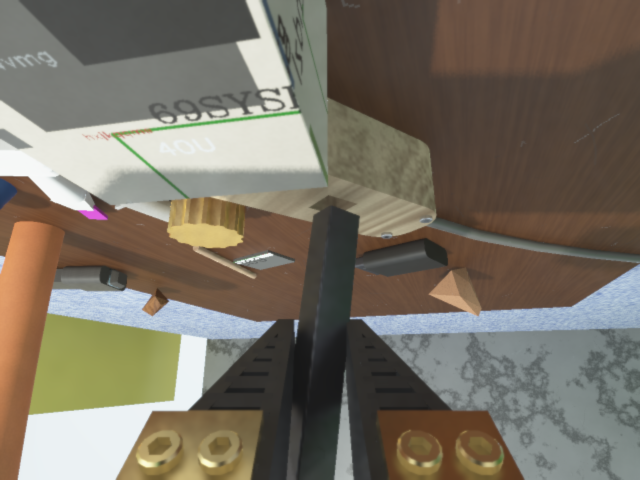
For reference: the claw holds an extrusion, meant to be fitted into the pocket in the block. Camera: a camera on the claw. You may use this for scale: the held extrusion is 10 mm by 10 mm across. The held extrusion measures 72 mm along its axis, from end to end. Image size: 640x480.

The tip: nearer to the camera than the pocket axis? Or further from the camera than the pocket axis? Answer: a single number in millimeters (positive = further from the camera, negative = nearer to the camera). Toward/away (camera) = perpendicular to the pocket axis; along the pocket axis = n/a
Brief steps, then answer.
Tip at (336, 215), pocket at (332, 205)
Gap along the axis ≈ 4.6 mm
Pushed straight in, it lands at (336, 201)
Its miss has a component of 4.6 px nearer to the camera
Scale that way ≈ 1.44 px/mm
Offset = 4.6 / 1.44 = 3.2 mm
So: -3.2
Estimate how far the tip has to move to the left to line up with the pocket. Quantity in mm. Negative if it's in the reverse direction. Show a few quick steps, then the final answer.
Tip at (336, 215), pocket at (332, 205)
Gap along the axis ≈ 4.6 mm
Pushed straight in, it lands at (336, 201)
Its miss has a component of 3.4 px to the right
Scale that way ≈ 3.43 px/mm
Offset = 3.4 / 3.43 = 1.0 mm
So: 1.0
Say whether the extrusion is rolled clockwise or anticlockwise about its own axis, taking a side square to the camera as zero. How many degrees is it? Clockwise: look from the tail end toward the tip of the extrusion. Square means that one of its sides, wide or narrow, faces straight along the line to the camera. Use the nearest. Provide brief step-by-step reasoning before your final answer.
Across its tip, its midline runs from (321, 210) to (350, 221)
Square to the camera, that would run from (318, 213) to (353, 217)
So it's rolled about 31° clockwise
So: Clockwise, 31°
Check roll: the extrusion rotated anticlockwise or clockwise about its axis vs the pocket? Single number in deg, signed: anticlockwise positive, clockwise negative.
3
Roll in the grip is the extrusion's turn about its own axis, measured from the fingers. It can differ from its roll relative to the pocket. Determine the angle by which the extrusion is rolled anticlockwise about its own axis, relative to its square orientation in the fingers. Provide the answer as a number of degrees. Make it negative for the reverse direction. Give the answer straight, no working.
-31
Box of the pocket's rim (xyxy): [308, 195, 357, 215]
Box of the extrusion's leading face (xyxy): [312, 204, 361, 225]
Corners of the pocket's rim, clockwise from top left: (308, 207), (328, 195), (357, 203), (336, 215)
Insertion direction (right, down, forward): [0.00, -0.94, 0.33]
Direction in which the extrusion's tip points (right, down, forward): [0.12, -0.93, 0.33]
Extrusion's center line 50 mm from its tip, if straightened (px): (339, 407)
